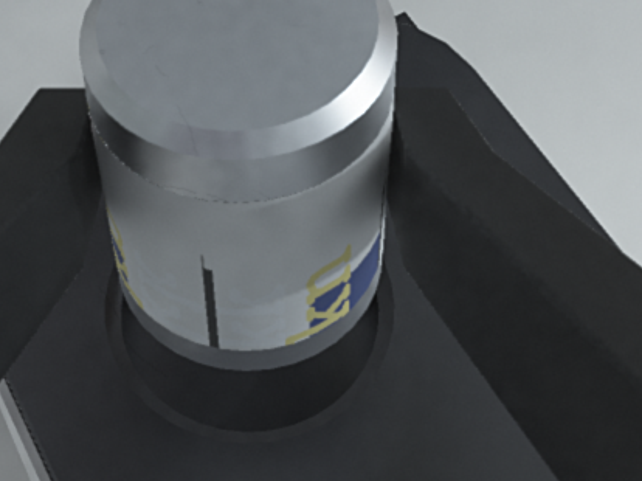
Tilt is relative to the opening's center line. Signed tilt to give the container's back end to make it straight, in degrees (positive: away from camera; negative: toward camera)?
-4°
